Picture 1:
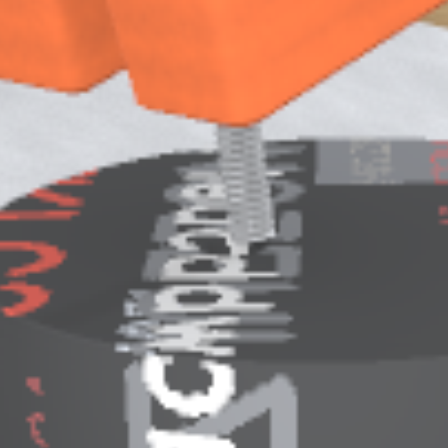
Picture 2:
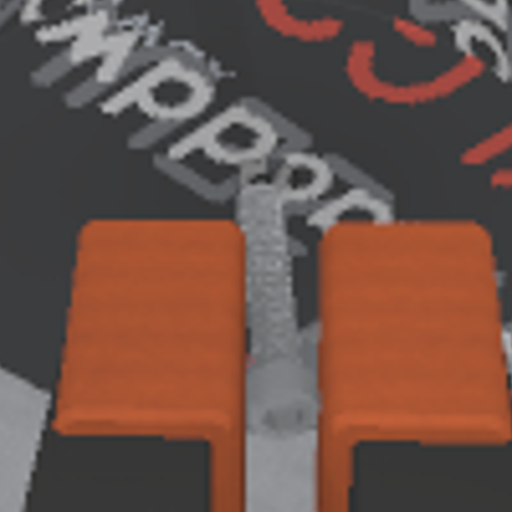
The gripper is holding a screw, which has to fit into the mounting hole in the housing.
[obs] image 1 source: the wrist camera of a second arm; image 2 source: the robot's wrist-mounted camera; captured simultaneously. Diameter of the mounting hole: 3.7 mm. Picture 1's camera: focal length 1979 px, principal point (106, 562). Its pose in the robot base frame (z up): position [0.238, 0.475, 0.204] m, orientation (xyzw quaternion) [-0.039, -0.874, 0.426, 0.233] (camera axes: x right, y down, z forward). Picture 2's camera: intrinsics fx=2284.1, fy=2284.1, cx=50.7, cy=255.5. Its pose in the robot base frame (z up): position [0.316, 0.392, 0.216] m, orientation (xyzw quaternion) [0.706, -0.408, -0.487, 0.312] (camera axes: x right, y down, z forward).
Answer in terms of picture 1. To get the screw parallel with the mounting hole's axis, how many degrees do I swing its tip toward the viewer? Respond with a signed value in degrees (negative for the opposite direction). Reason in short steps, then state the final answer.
Tip at (253, 236)
10 mm back along its center line: (230, 76)
If it were straight, that would be at (249, 76)
The difference has a component of 2.0 px away from the viewer
At about 3.76 px/mm, that's 2.0 / 3.76 = 0.5 mm
Its rear end leans asin(0.5 / 10) = 3° that way, so its tip points toward the viewer
Answer: -3

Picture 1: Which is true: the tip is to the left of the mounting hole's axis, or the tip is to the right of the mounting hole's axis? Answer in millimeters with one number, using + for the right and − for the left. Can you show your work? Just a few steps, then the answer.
Tip at (253, 236), mounting hole at (232, 245)
Gap along the axis ≈ 0.3 mm
Pushed straight in, it lands at (253, 241)
Its miss has a component of 20.9 px to the right
Scale that way ≈ 16.16 px/mm
Offset = 20.9 / 16.16 = 1.3 mm
Answer: 1.3

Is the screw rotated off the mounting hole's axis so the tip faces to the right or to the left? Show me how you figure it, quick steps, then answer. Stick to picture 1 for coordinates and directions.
Tip at (253, 236)
10 mm back along its center line: (230, 76)
If it were straight, that would be at (249, 76)
The difference has a component of 19.1 px to the left
At about 16.72 px/mm, that's 19.1 / 16.72 = 1.1 mm
Its rear end leans asin(1.1 / 10) = 6° that way, so its tip points to the right
Answer: right

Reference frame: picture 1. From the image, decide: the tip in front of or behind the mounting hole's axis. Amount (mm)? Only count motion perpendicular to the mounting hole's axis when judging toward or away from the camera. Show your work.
Picture 1: tip at (253, 236), mounting hole at (232, 245)
Picture 2: tip at (258, 197), mounting hole at (266, 180)
Let g be the gap along the axis, d the offset away from picture 1's camera, and s the offset to the right in picture 1
s ≈ 1.3 mm
In picture 1 it looks 0.5 mm out along the axis: 0.95 g + 0.3 d = 0.5
In picture 2 it looks -0.4 mm across the axis (right is positive): 0.76 d - 0.65 s = -0.4
Solving: g = 0.3 mm, d = 0.6 mm
Answer: 0.6 mm behind

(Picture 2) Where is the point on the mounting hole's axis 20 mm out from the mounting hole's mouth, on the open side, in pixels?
(254, 433)

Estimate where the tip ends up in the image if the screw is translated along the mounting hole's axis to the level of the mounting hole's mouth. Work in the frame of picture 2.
(259, 193)

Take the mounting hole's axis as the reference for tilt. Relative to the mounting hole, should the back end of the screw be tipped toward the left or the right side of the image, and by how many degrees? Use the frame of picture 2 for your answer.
Toward the left side, 7 degrees

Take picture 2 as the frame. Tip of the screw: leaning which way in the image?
Left
